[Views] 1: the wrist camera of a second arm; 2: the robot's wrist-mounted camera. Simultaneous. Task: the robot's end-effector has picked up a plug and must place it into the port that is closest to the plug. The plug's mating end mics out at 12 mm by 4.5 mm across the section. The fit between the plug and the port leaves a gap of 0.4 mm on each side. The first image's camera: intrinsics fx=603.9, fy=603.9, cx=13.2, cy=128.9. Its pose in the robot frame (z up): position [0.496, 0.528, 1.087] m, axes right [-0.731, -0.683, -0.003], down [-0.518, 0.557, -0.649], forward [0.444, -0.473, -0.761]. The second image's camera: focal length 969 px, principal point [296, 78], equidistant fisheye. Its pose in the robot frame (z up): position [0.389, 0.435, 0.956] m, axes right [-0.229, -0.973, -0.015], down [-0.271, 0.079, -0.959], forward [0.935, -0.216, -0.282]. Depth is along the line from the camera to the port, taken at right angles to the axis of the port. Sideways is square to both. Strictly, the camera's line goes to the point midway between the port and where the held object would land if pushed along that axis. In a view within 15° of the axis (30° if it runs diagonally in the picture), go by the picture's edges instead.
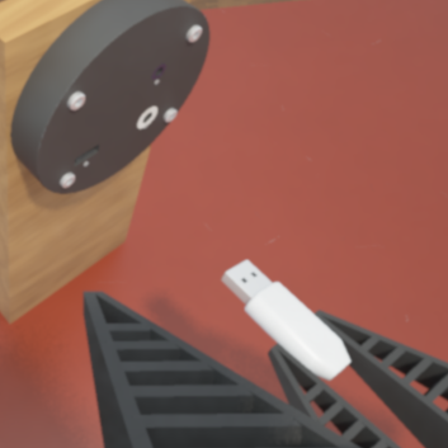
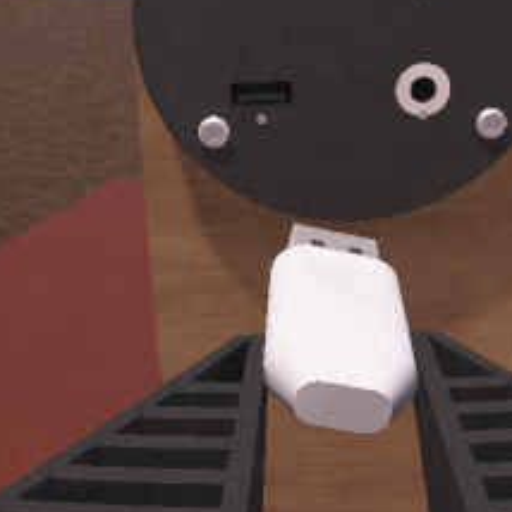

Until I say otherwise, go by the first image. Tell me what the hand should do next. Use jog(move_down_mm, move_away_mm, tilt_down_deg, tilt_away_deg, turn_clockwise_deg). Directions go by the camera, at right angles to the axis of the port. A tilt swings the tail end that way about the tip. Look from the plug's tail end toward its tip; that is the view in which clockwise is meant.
jog(6.7, -5.9, -1, 5, -14)

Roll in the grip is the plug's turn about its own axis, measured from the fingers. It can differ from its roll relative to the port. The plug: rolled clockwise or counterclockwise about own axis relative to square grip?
Clockwise
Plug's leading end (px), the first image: [233, 269]
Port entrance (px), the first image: [86, 155]
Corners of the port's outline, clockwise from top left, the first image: [75, 158], [99, 143], [98, 152], [74, 167]
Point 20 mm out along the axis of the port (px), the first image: [121, 188]
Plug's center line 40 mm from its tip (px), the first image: [332, 363]
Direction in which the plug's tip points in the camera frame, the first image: [-0.55, -0.59, 0.59]
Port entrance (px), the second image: [261, 94]
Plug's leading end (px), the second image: [331, 245]
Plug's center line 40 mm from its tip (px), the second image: [342, 393]
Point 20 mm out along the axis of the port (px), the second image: [263, 126]
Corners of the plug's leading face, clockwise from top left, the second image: [293, 222], [376, 239], [368, 268], [286, 251]
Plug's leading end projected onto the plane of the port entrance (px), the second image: [304, 100]
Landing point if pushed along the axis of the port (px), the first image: [102, 147]

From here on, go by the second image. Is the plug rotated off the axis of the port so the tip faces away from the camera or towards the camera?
Away
